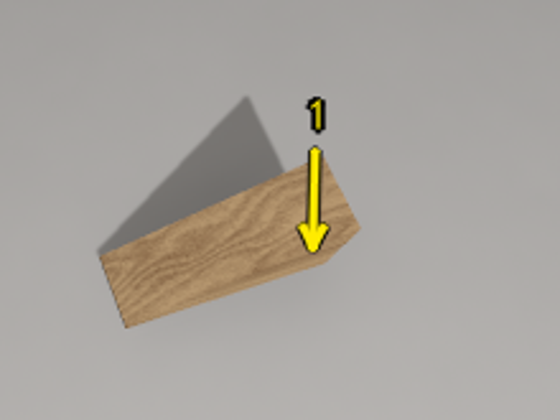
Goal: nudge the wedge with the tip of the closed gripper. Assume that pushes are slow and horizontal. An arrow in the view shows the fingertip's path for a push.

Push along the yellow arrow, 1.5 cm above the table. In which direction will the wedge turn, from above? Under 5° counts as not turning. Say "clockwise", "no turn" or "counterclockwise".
clockwise
